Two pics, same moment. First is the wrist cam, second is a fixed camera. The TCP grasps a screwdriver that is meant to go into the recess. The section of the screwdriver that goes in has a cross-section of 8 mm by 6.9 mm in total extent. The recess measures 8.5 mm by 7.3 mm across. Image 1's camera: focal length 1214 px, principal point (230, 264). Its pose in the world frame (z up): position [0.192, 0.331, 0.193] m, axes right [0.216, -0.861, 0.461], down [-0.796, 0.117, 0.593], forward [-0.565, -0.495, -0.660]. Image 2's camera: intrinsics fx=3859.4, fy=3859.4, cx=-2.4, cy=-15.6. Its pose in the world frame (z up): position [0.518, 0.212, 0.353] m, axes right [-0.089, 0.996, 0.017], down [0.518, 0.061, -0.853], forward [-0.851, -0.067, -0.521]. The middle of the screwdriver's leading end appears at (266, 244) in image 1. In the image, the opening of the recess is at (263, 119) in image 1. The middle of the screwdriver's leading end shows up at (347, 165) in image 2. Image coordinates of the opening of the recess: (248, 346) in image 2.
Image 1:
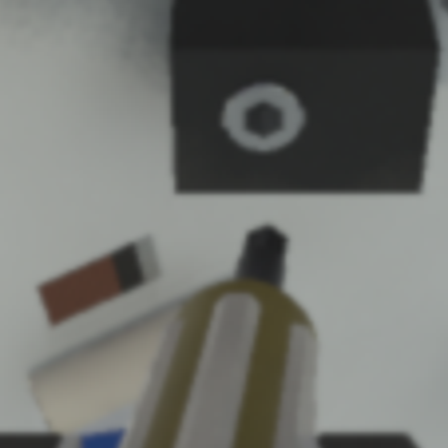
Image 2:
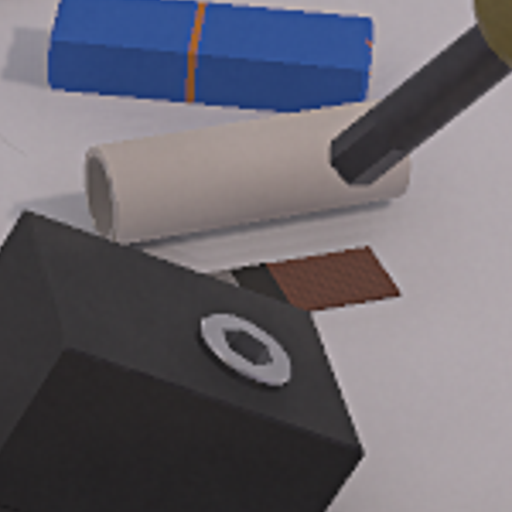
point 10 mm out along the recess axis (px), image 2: (284, 291)
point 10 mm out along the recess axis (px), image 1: (264, 153)
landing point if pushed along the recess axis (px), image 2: (241, 327)

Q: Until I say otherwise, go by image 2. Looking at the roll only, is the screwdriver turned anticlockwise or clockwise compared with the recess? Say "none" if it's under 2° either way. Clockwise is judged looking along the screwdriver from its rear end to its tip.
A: clockwise

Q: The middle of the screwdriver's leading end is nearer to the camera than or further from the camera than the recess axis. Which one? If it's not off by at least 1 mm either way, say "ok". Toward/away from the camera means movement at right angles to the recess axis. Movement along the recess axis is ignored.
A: further

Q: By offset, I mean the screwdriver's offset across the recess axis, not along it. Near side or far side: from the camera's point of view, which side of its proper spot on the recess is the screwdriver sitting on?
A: Far side

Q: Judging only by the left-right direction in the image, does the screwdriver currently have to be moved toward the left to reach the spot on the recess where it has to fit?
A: No
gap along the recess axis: 29.0 mm
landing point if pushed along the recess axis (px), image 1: (263, 140)
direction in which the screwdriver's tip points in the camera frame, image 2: [-0.59, 0.54, 0.60]
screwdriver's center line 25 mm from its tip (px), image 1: (252, 309)
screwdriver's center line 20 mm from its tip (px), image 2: (444, 87)

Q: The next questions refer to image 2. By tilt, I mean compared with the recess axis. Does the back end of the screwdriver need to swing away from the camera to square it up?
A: Yes

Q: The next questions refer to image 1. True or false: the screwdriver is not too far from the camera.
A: False
